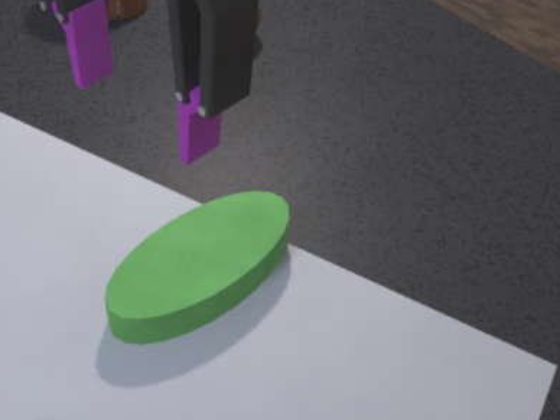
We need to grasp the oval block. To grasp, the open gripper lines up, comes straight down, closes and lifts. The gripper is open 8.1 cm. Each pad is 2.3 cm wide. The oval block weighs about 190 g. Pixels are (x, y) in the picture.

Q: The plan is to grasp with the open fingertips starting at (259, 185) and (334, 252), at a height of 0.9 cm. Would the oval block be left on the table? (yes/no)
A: yes
